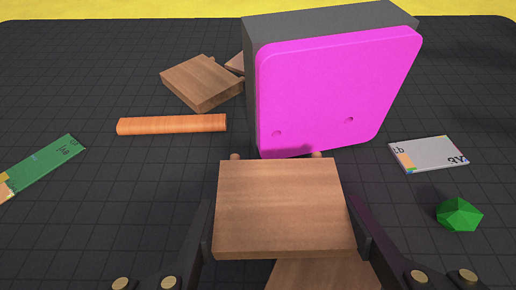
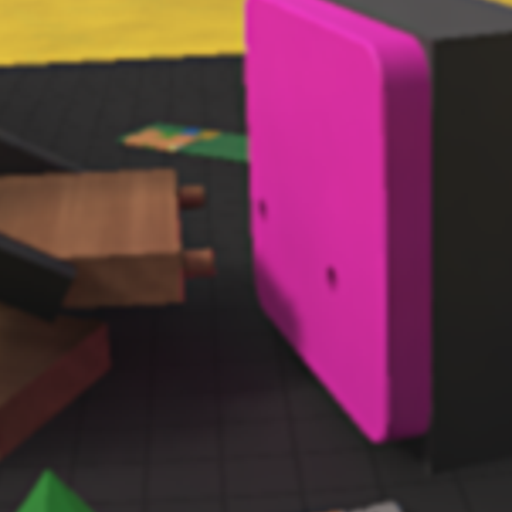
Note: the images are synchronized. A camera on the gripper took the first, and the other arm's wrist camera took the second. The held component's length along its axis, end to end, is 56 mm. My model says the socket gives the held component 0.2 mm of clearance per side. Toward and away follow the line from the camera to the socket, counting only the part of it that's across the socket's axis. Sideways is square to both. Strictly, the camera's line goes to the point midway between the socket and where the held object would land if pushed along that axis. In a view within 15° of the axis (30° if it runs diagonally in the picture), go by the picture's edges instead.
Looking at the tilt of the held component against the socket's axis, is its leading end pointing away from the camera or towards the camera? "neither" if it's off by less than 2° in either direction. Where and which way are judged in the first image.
Away
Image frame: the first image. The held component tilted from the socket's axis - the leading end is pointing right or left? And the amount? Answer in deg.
11.2° right
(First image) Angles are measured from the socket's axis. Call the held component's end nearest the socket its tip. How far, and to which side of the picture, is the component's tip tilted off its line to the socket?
11.2° to the right
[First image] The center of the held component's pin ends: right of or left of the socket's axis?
Left
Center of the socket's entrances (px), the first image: (313, 127)
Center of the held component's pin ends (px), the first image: (275, 154)
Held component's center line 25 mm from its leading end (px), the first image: (278, 192)
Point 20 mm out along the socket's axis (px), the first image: (325, 151)
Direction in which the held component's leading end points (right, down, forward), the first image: [-0.02, -0.76, 0.65]
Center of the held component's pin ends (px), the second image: (208, 227)
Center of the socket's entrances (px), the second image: (294, 243)
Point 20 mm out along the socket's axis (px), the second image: (208, 256)
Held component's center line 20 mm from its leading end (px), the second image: (125, 232)
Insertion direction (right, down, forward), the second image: [0.95, -0.09, 0.30]
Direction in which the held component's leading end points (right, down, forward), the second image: [0.99, -0.05, 0.10]
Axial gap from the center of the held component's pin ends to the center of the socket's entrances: 12.7 mm
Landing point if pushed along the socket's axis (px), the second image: (259, 220)
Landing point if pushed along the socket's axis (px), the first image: (270, 138)
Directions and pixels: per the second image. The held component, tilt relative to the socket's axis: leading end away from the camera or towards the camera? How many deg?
11.2° towards
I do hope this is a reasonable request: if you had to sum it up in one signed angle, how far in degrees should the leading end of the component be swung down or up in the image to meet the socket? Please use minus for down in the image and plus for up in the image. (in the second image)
+4.8°
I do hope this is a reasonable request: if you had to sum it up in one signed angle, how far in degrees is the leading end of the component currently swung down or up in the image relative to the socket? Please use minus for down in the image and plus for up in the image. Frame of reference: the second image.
-4.8°
